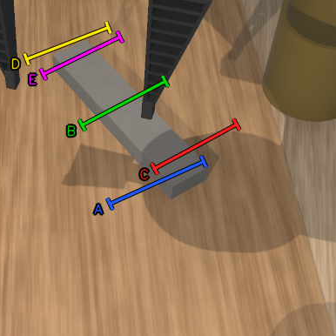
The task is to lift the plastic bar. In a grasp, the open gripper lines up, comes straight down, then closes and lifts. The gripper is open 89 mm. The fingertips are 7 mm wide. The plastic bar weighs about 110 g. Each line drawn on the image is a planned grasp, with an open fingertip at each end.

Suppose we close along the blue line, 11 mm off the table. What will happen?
It's held firmly, and lifts cleanly.
